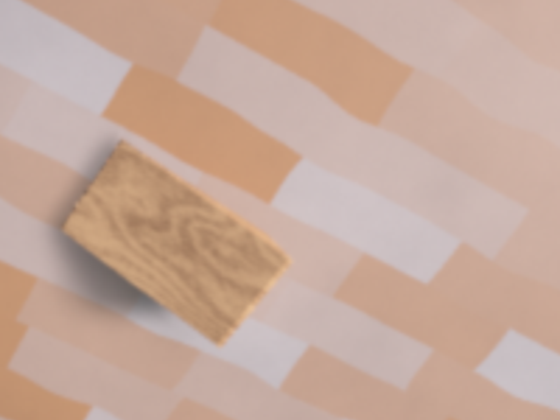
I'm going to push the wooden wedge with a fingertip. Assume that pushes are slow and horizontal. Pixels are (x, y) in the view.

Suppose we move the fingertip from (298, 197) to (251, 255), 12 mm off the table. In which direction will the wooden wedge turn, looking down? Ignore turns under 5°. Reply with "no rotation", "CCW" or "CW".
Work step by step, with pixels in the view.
In the view, it goes mostly down.
The center of mass is at (189, 251).
The push's line passes right of the center of mass.
Pushing down, right of the center of mass, turns it clockwise.
Answer: CW
